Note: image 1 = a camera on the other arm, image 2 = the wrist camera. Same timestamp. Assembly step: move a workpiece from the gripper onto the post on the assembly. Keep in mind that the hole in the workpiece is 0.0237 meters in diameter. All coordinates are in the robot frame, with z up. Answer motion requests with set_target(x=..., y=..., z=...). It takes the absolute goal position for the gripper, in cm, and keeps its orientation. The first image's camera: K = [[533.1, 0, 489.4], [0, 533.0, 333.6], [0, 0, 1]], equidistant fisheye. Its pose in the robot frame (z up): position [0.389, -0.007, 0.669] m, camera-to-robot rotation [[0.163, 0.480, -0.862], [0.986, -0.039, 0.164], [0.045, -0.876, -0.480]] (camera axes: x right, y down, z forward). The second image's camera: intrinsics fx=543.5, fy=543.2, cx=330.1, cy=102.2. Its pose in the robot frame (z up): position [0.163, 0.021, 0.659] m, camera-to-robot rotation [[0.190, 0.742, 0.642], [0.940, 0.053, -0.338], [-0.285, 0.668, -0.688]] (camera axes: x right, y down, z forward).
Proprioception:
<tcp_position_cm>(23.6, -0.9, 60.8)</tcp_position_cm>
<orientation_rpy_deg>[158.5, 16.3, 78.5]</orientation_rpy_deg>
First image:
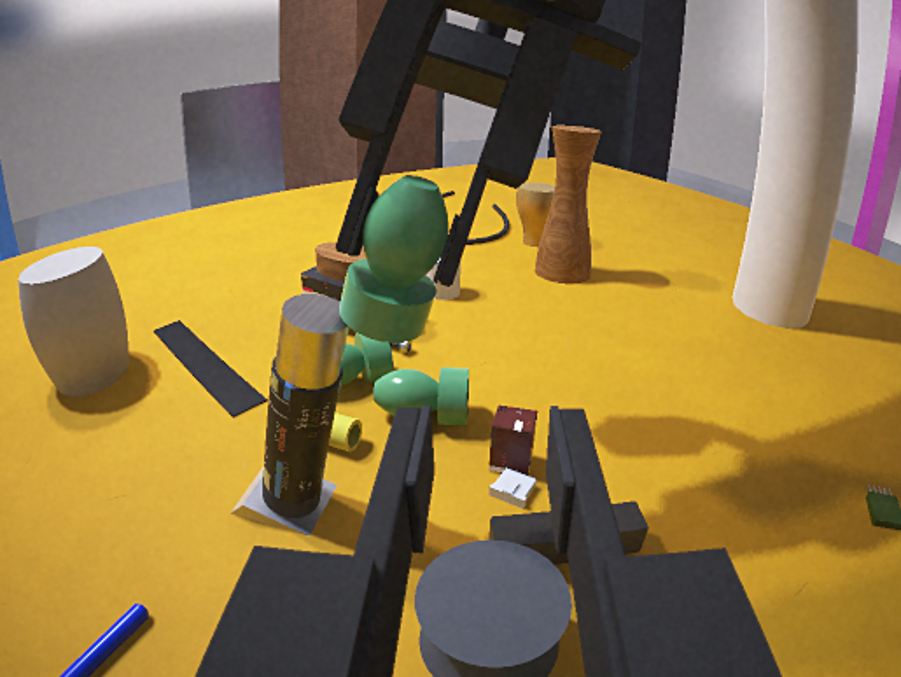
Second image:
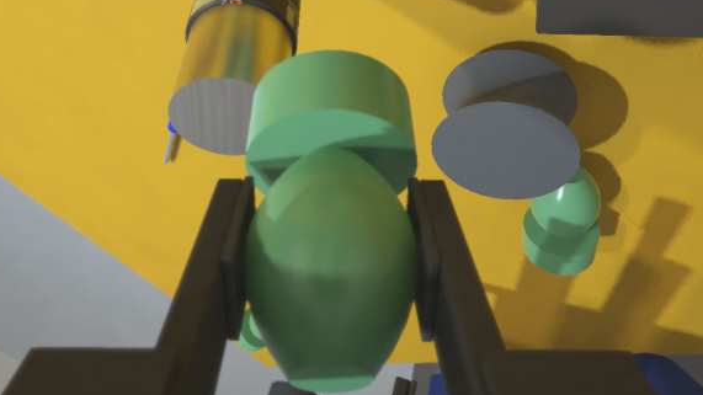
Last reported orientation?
[158.5, 16.3, 78.5]
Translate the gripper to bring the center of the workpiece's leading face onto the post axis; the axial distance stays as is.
set_target(x=23.8, y=-3.0, z=61.4)
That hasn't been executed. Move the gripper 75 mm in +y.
set_target(x=23.6, y=6.6, z=60.8)
